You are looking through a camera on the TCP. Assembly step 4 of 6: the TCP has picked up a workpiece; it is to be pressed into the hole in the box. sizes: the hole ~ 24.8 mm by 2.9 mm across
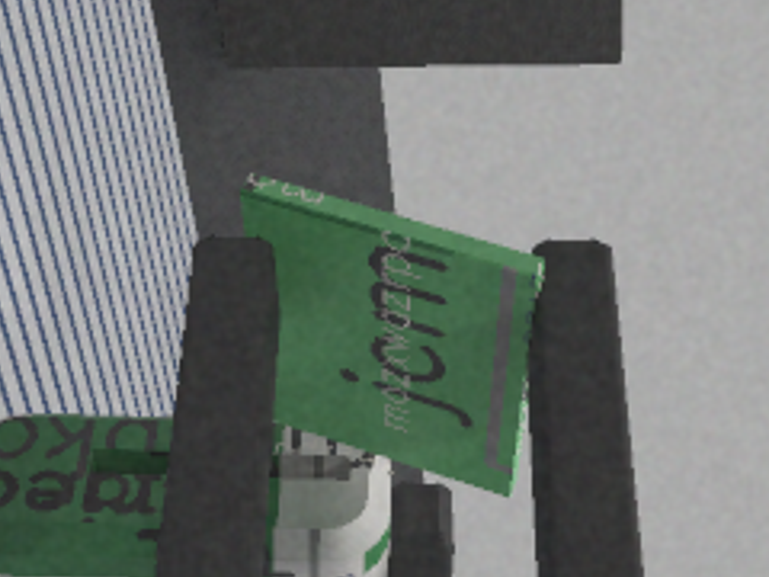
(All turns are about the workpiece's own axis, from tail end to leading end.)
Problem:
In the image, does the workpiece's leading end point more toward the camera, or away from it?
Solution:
Away
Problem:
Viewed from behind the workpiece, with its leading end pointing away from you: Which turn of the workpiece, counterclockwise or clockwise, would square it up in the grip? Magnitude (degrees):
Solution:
Counterclockwise, 20°
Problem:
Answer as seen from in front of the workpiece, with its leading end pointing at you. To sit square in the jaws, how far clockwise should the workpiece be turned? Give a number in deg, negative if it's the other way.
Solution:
20
